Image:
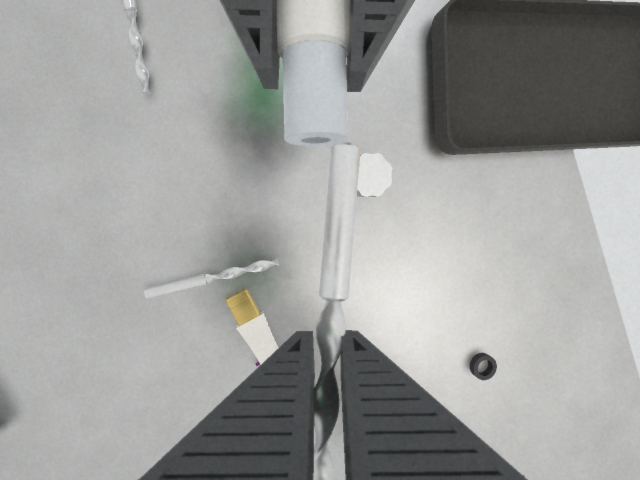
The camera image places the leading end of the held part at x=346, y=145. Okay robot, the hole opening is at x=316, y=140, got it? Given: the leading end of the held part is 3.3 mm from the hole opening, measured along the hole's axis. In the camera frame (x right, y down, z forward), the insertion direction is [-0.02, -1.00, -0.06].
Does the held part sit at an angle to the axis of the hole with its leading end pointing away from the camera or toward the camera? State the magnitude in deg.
away, 3°

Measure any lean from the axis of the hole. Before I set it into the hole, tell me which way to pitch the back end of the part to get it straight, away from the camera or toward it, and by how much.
Away from the camera by 3°

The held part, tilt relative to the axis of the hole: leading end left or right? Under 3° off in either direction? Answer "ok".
right

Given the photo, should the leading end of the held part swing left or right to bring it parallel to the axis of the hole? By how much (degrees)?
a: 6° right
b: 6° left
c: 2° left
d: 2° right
b

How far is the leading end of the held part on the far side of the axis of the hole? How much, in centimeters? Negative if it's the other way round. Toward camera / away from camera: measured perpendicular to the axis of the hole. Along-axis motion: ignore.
-0.8

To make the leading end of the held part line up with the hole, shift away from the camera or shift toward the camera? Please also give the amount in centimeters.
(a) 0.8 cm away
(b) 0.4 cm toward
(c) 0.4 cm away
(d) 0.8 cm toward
a

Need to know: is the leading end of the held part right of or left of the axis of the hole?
right
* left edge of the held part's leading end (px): x=334, y=144
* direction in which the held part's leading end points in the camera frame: [0.08, -1.00, 0.00]
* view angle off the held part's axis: 76°
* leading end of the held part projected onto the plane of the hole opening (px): x=345, y=133
